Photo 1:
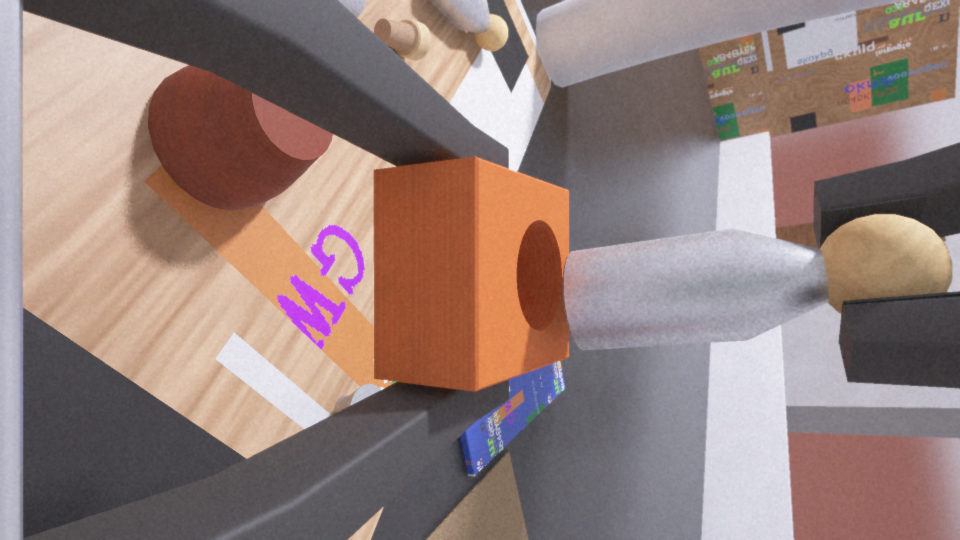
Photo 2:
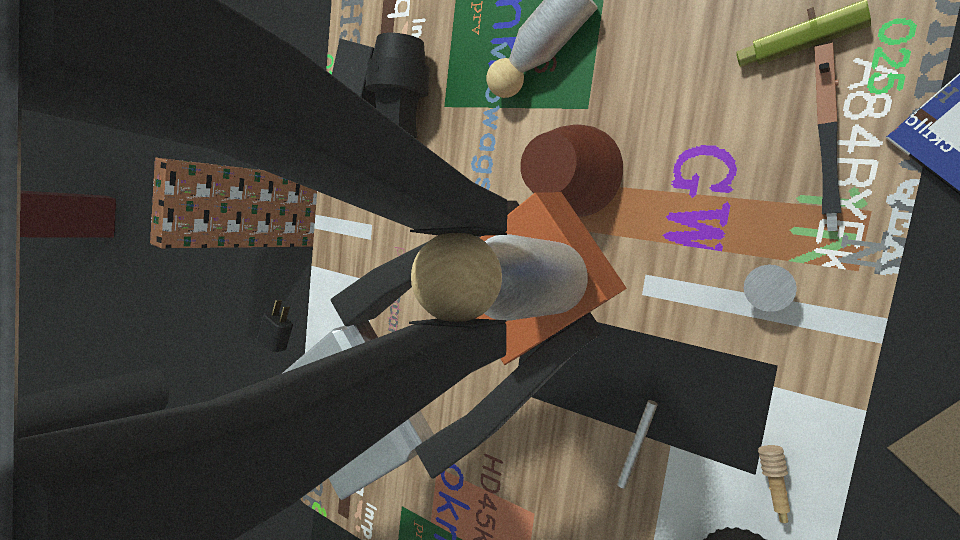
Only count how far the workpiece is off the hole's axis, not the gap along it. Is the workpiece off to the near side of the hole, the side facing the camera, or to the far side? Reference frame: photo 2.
near
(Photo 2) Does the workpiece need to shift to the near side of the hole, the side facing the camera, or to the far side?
far
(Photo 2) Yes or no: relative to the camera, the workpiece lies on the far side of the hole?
No
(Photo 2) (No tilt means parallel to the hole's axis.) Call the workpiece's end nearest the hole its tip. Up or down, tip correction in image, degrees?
Up 8°
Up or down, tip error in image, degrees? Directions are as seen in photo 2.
Down 8°
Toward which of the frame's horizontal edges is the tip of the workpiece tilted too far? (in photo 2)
Toward the bottom edge
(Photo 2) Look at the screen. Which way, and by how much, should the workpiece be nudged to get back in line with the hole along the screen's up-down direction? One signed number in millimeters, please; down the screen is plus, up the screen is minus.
-3.9 mm
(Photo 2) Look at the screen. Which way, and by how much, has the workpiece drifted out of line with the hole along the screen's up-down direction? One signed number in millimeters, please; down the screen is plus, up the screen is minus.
+3.9 mm
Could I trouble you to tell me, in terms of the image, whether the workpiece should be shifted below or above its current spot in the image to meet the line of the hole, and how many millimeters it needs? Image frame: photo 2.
Above, 3.9 mm
